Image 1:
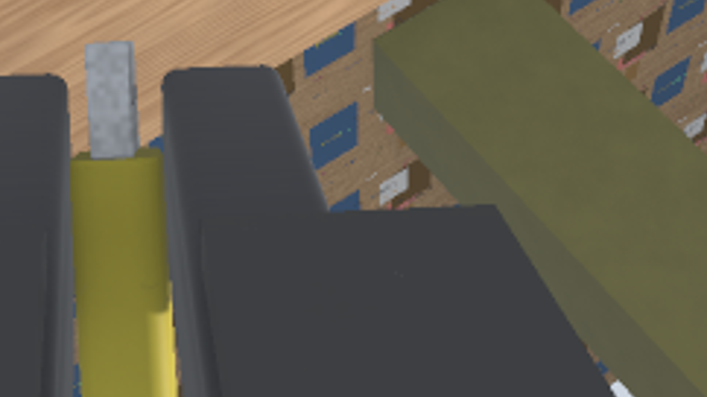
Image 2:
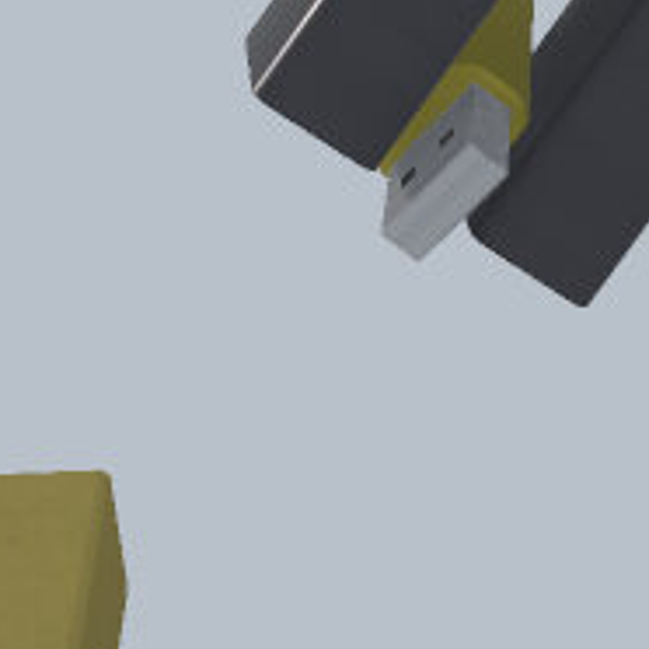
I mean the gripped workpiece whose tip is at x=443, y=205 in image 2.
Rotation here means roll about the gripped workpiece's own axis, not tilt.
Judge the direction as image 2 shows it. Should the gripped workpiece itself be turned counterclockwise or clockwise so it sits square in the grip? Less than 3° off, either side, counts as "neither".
Counterclockwise
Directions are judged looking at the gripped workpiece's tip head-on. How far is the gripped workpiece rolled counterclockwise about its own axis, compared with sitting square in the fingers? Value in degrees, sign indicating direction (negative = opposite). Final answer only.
-5
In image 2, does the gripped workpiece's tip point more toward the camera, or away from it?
Toward
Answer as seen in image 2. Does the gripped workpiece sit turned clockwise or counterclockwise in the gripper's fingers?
Clockwise
